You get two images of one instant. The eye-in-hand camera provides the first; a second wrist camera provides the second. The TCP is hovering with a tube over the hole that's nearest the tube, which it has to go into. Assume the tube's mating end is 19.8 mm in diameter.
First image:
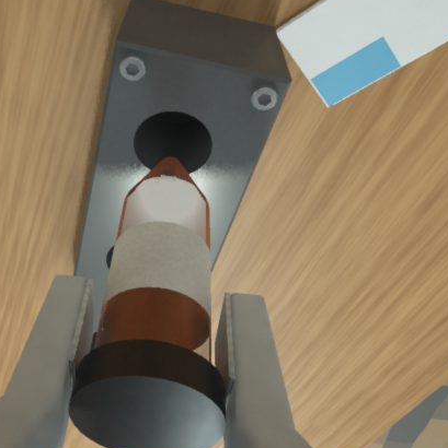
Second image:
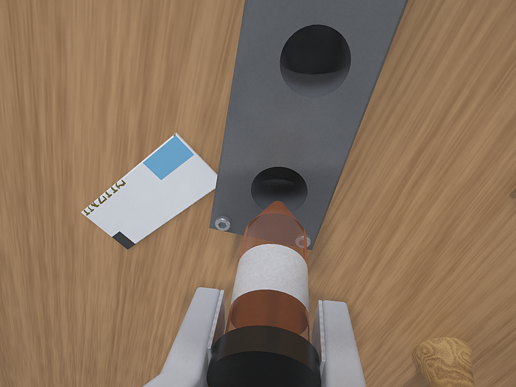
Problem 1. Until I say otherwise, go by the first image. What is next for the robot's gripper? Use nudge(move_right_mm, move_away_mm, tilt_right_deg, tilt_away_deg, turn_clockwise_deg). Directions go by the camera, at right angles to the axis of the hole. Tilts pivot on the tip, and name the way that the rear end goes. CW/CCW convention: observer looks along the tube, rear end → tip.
nudge(0.1, 0.3, 0, 0, 0)

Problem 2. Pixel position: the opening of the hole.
(172, 145)

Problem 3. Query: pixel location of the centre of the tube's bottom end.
(170, 164)

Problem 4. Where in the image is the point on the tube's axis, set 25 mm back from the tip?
(164, 233)

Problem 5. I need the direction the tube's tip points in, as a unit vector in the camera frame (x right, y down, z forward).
[0.10, -0.56, 0.82]

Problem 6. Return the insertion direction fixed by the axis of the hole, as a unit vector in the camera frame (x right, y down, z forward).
[0.10, -0.55, 0.83]

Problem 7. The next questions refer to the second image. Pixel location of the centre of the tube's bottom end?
(277, 206)

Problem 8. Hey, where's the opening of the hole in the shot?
(279, 191)

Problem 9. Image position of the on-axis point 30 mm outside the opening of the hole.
(274, 243)

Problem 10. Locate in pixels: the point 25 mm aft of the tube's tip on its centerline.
(273, 254)

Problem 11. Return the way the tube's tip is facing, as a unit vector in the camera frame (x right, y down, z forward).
[0.09, -0.54, 0.84]

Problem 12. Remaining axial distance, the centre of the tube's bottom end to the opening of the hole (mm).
9 mm

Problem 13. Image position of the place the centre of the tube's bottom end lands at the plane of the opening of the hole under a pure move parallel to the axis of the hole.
(279, 192)

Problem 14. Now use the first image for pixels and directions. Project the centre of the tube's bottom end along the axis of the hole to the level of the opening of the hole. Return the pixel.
(172, 144)
